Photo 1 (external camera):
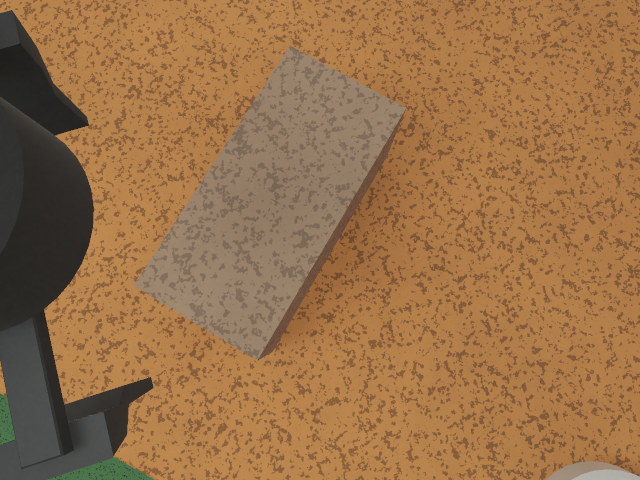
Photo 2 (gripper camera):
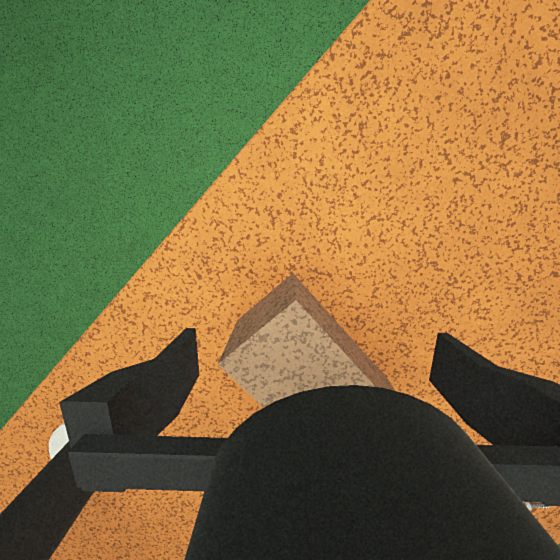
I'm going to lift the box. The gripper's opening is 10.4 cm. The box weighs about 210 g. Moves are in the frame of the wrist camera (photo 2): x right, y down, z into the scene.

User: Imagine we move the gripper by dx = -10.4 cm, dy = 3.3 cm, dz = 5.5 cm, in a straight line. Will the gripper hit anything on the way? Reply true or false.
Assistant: false

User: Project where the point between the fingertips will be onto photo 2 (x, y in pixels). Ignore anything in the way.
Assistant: (146, 380)

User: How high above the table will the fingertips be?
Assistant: 9.0 cm

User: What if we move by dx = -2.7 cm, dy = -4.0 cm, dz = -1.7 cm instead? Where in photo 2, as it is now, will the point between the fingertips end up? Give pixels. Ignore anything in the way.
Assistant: (249, 260)

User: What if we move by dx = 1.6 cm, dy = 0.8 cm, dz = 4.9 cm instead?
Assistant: (329, 344)

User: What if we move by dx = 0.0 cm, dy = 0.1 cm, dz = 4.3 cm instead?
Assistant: (304, 335)
